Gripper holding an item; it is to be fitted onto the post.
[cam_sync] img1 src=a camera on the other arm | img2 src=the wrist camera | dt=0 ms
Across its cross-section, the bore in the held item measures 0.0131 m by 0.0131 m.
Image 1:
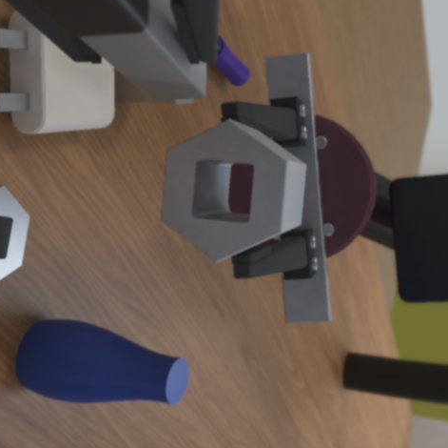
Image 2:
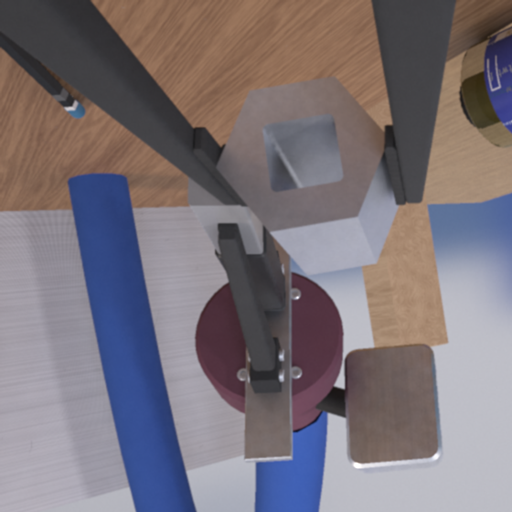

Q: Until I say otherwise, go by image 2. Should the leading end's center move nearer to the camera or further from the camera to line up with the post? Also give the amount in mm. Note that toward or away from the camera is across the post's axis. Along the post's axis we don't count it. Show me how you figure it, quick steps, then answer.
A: Image 2: leading end at (333, 212), post at (216, 179)
Image 1: leading end at (222, 190), post at (178, 71)
Let g be the gap along the axis, d the offset away from image 2's camera, and s the offset to the right in image 2
s ≈ 23.9 mm
In image 2 it looks -15.4 mm out along the axis: 0.41 g + 0.9 d - 0.16 s = -15.4
In image 1 it looks 25.1 mm out along the axis: 0.43 g - 0.72 d + 0.54 s = 25.1
Solving: g = 3.9 mm, d = -14.6 mm
So: Further, 14.6 mm

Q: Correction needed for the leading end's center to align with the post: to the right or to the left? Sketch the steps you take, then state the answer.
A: Leading end at (333, 212), post at (216, 179)
Gap along the axis ≈ 3.9 mm
Pushed straight on, it lands at (333, 218)
Its miss has a component of 104.4 px to the right
Scale that way ≈ 4.37 px/mm
Offset = 104.4 / 4.37 = 23.9 mm
So: Left

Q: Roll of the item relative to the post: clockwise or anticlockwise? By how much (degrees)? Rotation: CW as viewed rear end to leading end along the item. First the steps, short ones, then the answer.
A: Across its leading end, its midline runs from (269, 223) to (396, 201)
Matched to the post, that would run from (268, 216) to (397, 208)
So it's rolled about 7° anticlockwise
So: Anticlockwise, 7°
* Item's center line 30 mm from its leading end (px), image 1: (250, 189)
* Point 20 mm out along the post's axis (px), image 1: (202, 97)
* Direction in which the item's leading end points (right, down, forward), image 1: [-0.17, -0.01, -0.98]
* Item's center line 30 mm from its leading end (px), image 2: (305, 159)
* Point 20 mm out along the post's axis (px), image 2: (199, 140)
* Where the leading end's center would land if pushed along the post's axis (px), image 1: (218, 188)
